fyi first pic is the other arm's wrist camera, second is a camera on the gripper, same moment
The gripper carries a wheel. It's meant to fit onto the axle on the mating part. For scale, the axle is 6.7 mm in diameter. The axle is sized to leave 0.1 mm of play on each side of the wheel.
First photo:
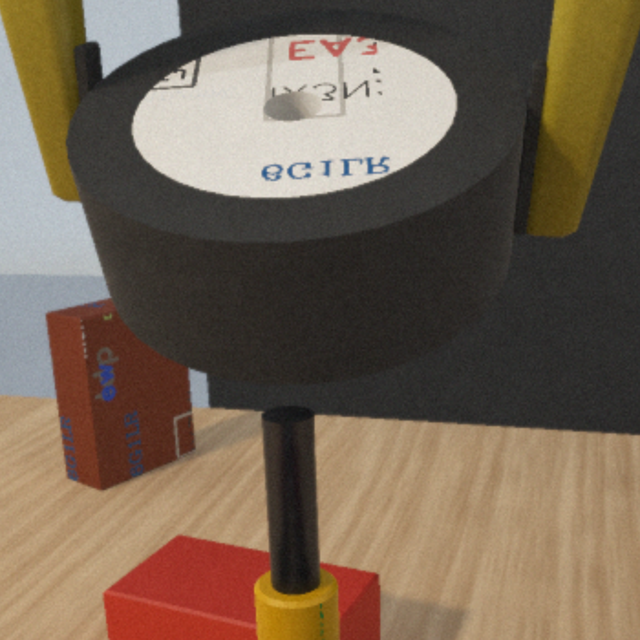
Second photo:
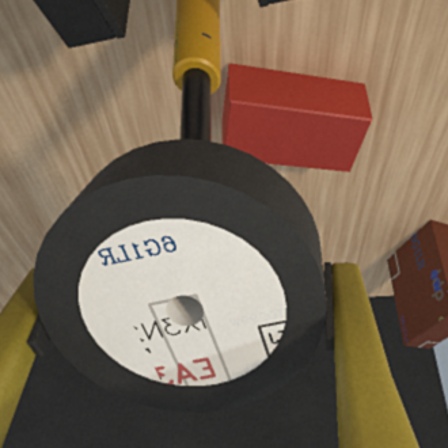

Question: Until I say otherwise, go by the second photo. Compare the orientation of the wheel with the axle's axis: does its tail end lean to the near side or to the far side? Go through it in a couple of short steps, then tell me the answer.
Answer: If it were straight, the wheel would be seen about 57° from end-on
It's seen about 31° from end-on
Its tail end leans 57 - 31 = 26° to the near side, so its leading end points to the far side
So: near side
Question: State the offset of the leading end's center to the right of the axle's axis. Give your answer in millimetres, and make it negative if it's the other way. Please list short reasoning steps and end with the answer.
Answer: Leading end at (200, 257), axle at (195, 153)
Gap along the axis ≈ 19.1 mm
Pushed straight on, it lands at (201, 190)
Its miss has a component of 7.3 px right
Scale that way ≈ 4.55 px/mm
Offset = 7.3 / 4.55 = 1.6 mm
So: 1.6
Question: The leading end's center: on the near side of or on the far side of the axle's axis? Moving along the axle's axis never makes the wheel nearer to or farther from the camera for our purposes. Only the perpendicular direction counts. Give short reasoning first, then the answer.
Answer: The second photo: leading end at (200, 257), axle at (195, 153)
The first photo: leading end at (307, 247), axle at (287, 414)
Let g be the gap along the axis, d the offset away from the second photo's camera, and s the offset to the right in the second photo
s ≈ 1.6 mm
In the second photo it looks 22.0 mm out along the axis: 0.72 g + 0.7 d - 0.01 s = 22.0
In the first photo it looks 21.8 mm out along the axis: 0.94 g + 0.3 d + 0.14 s = 21.8
Solving: g = 19.2 mm, d = 11.7 mm
So: far side
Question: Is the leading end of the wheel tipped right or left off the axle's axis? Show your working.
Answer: Leading end at (200, 257)
20 mm back along its center line: (185, 310)
If it were straight, that would be at (199, 341)
The difference has a component of 15.1 px left
At about 5.37 px/mm, that's 15.1 / 5.37 = 2.8 mm
Its tail end leans asin(2.8 / 20) = 8° that way, so its leading end points right
So: right
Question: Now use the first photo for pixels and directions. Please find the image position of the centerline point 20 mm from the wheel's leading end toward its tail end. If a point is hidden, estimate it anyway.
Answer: (293, 107)
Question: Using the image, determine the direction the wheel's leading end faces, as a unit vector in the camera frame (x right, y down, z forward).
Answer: [0.08, 0.69, 0.72]
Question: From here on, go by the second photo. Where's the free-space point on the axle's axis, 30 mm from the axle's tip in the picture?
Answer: (192, 270)
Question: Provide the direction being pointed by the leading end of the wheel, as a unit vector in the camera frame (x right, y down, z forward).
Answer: [-0.06, -0.53, 0.85]
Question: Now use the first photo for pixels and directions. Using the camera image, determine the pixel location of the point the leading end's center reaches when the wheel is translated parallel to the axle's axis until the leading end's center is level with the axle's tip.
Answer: (312, 385)
